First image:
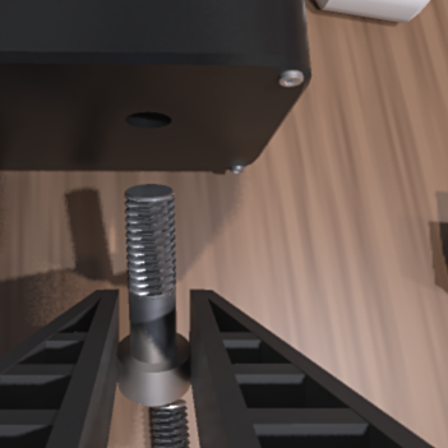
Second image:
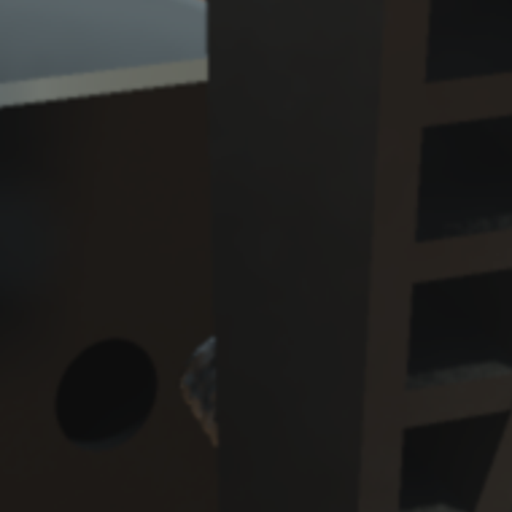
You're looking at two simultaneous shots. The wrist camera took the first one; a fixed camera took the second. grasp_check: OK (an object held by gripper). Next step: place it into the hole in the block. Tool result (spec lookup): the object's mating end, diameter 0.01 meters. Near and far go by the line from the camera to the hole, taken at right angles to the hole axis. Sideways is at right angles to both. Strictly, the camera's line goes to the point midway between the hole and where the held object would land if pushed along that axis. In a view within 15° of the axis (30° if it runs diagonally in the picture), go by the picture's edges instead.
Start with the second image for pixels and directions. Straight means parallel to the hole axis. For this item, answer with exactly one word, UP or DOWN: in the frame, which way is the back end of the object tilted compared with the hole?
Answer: DOWN
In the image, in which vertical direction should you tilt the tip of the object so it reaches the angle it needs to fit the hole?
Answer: Down
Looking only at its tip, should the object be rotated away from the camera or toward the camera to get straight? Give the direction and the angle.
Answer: Away from the camera, 19°
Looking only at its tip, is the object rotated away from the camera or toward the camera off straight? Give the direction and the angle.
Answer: Toward the camera, 19°
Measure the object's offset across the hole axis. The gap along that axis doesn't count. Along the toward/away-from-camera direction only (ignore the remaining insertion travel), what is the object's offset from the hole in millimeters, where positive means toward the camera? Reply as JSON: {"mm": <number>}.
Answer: {"mm": 4.5}
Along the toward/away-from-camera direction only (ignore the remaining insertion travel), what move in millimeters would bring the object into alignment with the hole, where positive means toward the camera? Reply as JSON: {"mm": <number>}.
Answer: {"mm": -4.5}
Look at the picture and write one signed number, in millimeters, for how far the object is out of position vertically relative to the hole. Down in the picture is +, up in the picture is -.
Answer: -7.8 mm
